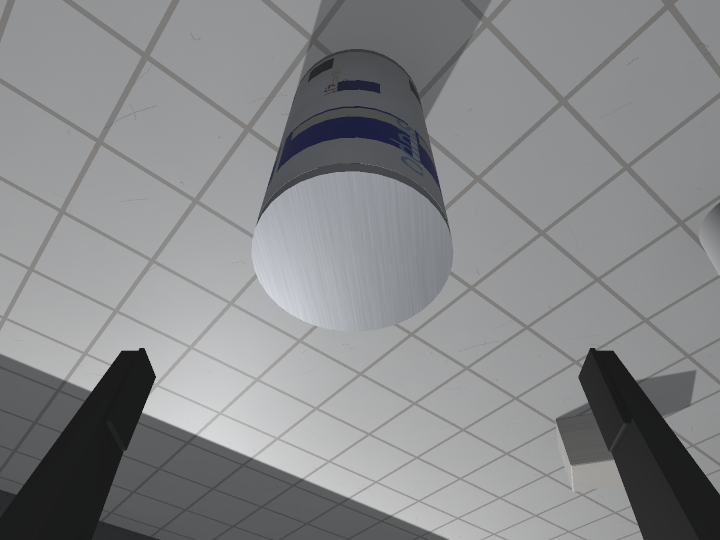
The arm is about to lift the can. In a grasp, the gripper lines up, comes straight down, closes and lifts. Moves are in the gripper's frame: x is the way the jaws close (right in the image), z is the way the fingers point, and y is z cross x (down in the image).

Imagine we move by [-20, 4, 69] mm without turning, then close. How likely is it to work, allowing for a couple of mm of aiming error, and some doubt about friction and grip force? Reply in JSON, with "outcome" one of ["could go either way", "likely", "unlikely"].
{"outcome": "likely"}

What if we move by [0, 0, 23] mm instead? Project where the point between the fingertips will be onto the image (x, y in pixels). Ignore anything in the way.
[366, 299]

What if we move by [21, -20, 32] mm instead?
[444, 219]
